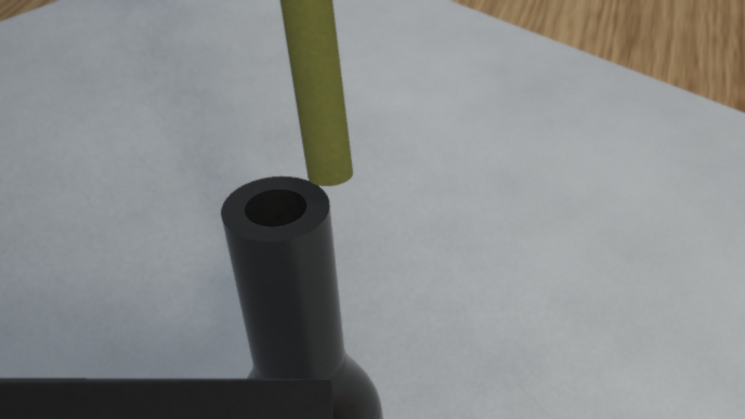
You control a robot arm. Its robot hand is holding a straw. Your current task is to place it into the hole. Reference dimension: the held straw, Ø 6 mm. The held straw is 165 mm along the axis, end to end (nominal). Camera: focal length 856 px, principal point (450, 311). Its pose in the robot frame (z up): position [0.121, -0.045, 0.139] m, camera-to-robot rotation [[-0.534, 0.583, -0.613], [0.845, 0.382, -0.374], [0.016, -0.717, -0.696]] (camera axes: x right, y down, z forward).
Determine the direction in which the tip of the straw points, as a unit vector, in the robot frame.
[0.04, 0.08, -1.00]
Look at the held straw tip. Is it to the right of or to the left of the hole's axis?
right
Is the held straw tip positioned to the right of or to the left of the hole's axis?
right
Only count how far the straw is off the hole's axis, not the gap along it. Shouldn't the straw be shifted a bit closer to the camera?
No
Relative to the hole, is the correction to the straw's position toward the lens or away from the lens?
Away from the lens
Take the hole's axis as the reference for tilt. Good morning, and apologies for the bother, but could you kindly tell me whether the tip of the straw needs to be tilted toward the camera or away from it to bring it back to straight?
Away
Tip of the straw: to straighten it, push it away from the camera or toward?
Away
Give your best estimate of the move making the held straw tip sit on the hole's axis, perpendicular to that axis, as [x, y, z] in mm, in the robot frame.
[1.4, -9.6, 0.0]
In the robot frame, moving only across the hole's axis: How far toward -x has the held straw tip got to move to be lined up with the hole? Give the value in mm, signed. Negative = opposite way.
-1.4
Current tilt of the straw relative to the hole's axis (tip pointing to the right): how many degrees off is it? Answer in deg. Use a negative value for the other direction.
2
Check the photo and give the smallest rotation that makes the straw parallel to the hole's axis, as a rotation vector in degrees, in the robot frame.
[-5, 3, 0]
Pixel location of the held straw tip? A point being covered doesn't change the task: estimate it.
(330, 174)
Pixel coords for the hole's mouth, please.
(275, 207)
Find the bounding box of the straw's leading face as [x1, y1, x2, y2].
[307, 163, 353, 186]
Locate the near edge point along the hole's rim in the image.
(277, 226)
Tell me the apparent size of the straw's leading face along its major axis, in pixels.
46
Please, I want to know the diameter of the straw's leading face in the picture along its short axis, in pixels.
23
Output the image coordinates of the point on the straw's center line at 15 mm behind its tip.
(315, 66)
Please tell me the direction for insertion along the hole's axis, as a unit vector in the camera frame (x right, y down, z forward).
[-0.02, 0.72, 0.70]
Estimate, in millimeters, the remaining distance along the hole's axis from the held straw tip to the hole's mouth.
8.6 mm
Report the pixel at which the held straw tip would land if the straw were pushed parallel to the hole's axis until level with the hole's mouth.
(335, 225)
